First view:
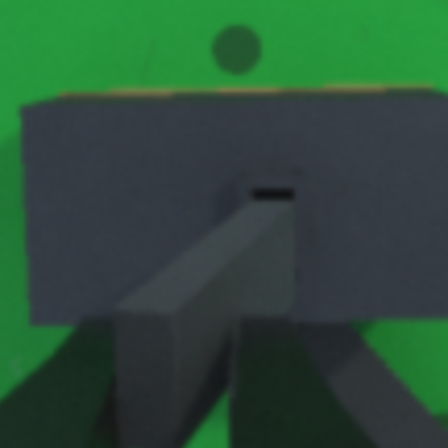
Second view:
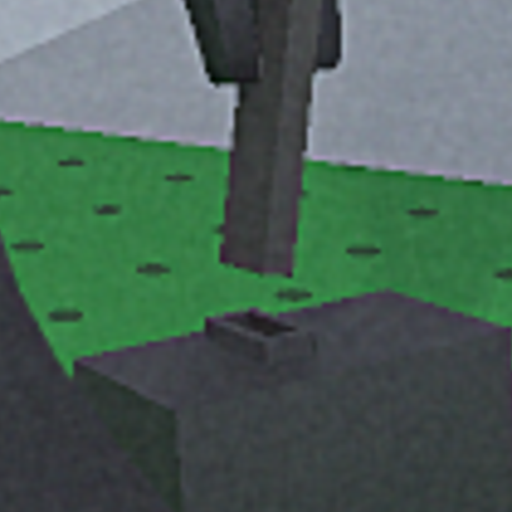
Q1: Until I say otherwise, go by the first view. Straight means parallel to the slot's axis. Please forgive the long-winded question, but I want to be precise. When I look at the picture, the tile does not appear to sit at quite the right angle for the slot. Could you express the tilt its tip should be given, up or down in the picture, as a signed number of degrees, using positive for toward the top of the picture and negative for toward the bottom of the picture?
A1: -2.4°
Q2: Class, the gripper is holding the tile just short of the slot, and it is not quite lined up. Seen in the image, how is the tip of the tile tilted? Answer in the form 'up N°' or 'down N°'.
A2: up 2.4°
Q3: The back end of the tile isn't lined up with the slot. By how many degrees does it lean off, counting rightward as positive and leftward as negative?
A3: -13.0°
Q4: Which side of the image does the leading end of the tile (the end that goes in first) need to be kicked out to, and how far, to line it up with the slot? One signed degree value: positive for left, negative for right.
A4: 13.0°
